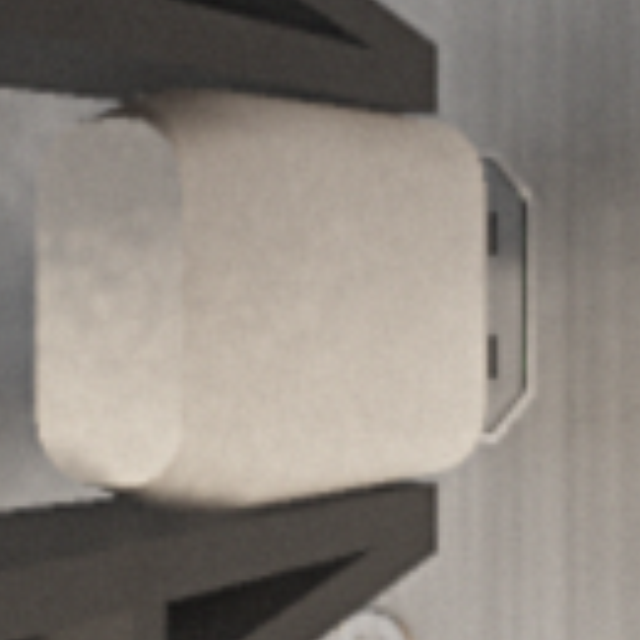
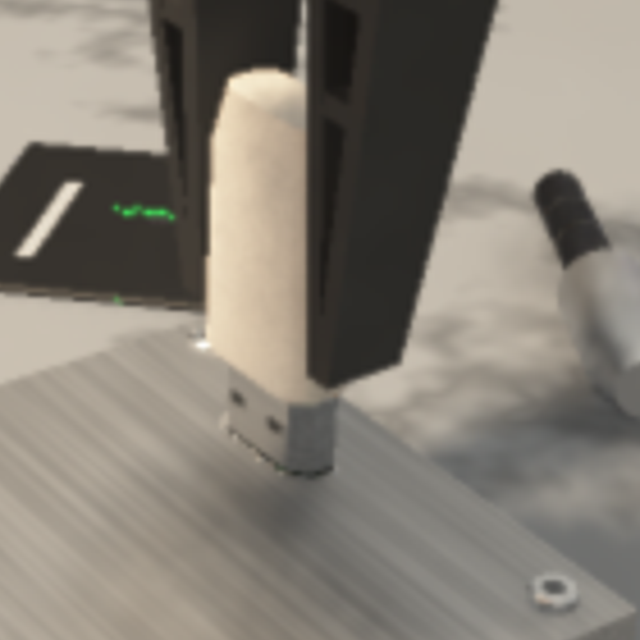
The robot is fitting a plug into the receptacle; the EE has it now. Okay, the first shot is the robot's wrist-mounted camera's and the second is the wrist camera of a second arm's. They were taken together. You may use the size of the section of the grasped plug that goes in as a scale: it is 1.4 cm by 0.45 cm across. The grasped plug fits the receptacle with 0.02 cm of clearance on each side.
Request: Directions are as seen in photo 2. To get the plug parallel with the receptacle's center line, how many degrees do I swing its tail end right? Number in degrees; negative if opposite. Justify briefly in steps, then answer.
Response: Tip at (273, 442)
30 mm back along its center line: (285, 175)
If it were straight, that would be at (287, 175)
The difference has a component of 1.4 px left
At about 10.55 px/mm, that's 1.4 / 10.55 = 0.1 mm
Its tail end leans asin(0.1 / 30) = 0° that way
Answer: 0
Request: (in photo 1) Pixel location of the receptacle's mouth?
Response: (483, 296)
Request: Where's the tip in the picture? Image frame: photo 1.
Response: (483, 295)
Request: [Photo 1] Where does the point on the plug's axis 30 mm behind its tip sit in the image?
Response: (205, 300)
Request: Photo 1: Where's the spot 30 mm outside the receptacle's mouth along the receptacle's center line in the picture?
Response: (206, 296)
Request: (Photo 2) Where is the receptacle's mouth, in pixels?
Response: (273, 443)
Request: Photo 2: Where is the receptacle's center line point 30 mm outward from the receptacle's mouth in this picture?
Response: (287, 177)
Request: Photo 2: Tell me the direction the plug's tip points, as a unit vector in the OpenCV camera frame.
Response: [-0.03, 0.87, 0.49]
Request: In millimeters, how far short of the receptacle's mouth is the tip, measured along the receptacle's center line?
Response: 0.2 mm
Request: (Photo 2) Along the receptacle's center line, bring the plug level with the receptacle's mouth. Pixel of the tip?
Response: (272, 444)
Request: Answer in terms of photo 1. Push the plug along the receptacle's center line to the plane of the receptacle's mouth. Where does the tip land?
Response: (484, 295)
